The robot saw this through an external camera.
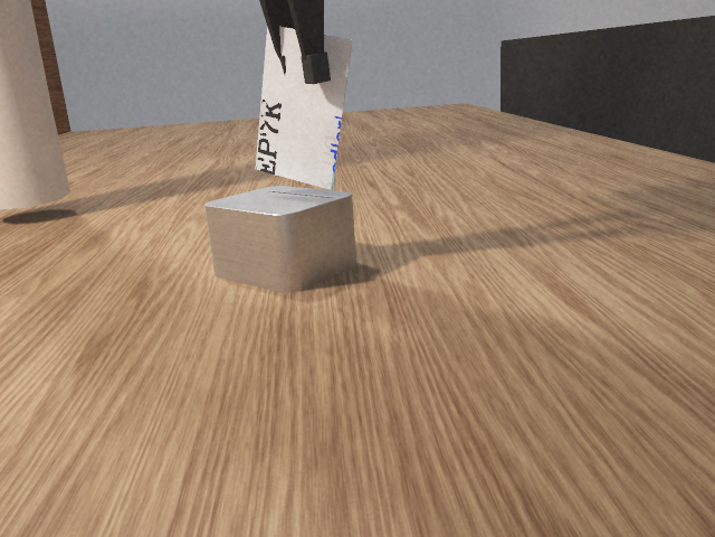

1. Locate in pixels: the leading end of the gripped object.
[293, 179]
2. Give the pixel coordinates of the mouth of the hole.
[299, 194]
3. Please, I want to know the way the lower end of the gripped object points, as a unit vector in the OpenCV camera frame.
[-0.14, 0.91, 0.39]
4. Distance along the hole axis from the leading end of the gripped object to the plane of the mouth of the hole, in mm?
10.1 mm
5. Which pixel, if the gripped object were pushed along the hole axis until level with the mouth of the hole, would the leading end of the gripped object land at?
[294, 195]
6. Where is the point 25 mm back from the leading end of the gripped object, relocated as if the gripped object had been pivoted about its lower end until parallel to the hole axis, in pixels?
[289, 138]
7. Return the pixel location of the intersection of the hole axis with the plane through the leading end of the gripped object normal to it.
[297, 178]
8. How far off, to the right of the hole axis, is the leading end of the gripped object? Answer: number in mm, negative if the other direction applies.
-3.0
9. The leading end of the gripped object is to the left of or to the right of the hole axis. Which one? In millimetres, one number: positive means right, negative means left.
-3.0
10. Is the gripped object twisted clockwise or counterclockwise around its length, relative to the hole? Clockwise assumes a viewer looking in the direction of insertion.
counterclockwise
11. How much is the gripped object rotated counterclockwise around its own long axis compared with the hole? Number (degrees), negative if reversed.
15
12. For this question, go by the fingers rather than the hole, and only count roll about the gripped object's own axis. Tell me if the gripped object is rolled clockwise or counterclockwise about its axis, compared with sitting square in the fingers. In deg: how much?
counterclockwise, 28°
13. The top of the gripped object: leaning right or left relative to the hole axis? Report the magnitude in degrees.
right, 11°
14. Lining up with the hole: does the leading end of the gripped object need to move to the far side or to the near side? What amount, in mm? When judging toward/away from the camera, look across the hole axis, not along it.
Unclear from this view: somewhere between 2.0 mm to the near side and 13.0 mm to the far side. A closer look or another angle would help.
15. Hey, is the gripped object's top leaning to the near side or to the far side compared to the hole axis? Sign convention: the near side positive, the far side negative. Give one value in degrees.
6
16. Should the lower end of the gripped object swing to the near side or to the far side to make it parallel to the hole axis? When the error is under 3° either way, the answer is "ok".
near side
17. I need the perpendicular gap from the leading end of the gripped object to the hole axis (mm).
4.3 mm
